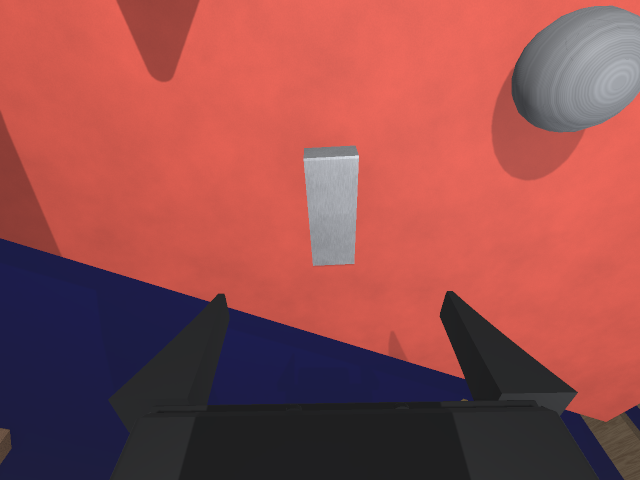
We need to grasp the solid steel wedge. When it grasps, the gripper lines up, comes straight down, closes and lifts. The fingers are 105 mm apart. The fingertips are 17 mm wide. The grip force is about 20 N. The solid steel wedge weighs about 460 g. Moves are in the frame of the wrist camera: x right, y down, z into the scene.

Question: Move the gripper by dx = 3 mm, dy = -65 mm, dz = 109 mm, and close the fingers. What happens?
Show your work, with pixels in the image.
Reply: Open fingertips: (268, 198) and (396, 198)
Their height above the table: 10 mm
Way in: clear.
The fingers overlap it by 8 mm from their tips.
Width at the pads: 40 mm
Once gripped, the pads press on it head-on.
Weight: about 460 g
Center of mass: (331, 200), 3 mm horizontally from the middle of where it's gripped
The pads can hold that.
Answer: It's held firmly, and lifts cleanly.

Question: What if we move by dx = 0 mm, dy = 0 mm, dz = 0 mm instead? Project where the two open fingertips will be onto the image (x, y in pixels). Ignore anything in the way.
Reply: (227, 304) and (442, 302)

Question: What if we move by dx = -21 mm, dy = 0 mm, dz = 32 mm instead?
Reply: (206, 294) and (385, 292)

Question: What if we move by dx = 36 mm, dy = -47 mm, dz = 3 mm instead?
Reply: (302, 209) and (512, 208)

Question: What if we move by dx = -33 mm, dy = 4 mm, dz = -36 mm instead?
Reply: (110, 334) and (390, 331)

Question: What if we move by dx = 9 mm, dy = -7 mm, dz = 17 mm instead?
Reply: (253, 286) and (448, 284)

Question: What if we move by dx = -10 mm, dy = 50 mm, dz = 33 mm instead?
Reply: (225, 379) and (404, 376)

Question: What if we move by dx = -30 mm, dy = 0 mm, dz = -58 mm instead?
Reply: (77, 342) and (417, 338)

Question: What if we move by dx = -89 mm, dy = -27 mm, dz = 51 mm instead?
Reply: (111, 247) and (275, 246)
